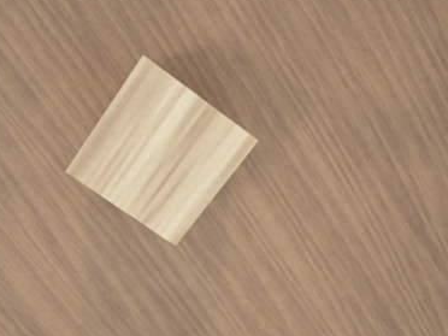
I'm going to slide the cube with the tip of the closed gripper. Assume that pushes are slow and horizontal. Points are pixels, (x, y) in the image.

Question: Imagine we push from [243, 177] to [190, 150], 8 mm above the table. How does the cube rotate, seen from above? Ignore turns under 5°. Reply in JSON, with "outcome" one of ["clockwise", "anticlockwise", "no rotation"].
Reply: {"outcome": "no rotation"}
